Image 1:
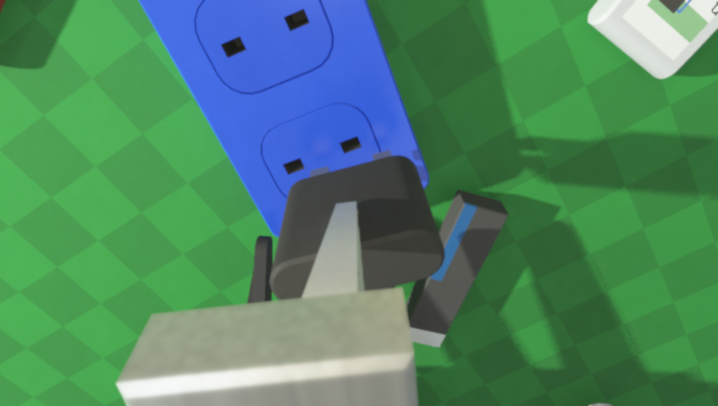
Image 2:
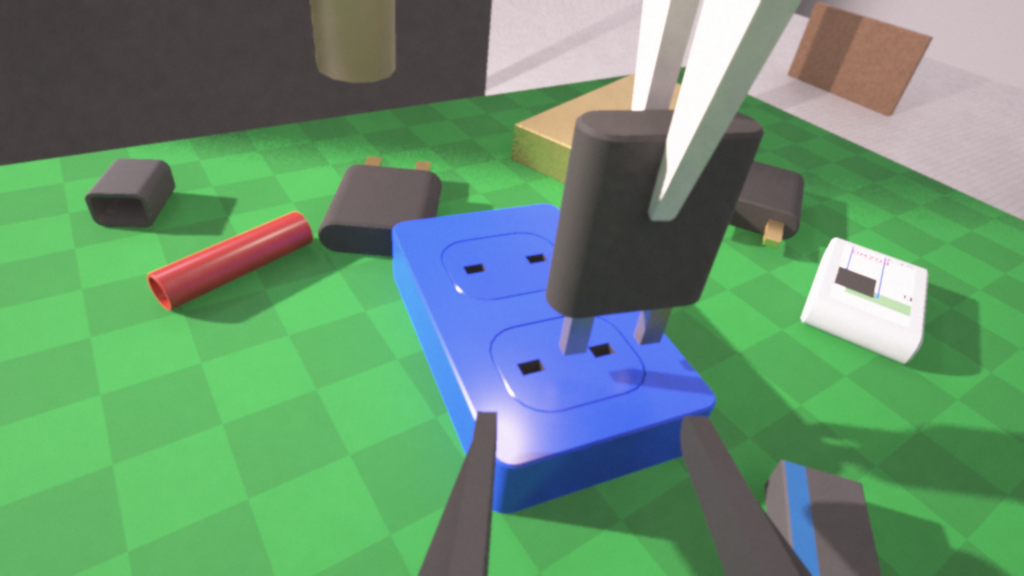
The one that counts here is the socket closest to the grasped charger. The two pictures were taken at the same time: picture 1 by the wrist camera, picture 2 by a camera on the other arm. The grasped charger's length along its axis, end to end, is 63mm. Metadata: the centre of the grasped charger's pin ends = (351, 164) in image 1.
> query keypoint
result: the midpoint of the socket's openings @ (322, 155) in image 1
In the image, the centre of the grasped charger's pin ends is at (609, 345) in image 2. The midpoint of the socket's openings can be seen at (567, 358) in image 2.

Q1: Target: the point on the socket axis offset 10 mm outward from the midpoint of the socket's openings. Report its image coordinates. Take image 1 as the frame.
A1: (320, 167)

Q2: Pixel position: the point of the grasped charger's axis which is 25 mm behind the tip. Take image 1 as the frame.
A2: (353, 197)

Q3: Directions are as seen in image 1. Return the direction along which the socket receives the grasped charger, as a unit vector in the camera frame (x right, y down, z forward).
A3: [-0.03, -0.48, 0.88]

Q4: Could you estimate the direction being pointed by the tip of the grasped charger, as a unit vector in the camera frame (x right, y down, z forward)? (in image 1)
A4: [-0.03, -0.47, 0.88]

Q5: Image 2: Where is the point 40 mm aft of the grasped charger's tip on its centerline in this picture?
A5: (646, 217)

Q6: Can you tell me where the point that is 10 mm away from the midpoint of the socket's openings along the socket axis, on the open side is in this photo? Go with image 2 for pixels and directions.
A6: (573, 332)

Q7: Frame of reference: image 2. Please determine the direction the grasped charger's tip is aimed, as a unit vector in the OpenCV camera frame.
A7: [-0.10, 0.78, 0.61]

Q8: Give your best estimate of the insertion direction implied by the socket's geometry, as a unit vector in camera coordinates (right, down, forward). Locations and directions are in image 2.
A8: [-0.10, 0.77, 0.63]

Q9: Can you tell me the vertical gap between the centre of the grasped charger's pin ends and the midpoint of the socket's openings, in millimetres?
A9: 6.5 mm

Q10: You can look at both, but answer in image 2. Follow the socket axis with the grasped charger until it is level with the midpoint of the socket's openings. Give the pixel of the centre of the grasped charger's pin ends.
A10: (605, 362)

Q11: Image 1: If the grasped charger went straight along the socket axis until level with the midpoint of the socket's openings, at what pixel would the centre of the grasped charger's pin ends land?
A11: (351, 157)

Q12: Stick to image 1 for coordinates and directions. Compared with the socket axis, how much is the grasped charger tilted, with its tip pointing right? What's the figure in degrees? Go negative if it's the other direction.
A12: -0.1

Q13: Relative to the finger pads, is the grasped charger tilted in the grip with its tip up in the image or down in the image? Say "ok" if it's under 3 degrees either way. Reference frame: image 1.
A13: ok

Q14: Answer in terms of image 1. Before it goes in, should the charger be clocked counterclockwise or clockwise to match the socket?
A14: counterclockwise

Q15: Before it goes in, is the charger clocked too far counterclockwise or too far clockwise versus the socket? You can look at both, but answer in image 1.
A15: clockwise

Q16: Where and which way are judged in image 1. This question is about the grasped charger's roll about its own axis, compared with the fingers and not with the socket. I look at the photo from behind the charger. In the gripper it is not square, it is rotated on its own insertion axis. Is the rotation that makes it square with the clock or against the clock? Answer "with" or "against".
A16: with

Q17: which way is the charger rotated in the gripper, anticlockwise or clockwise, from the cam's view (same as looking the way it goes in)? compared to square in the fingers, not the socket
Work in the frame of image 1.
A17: anticlockwise
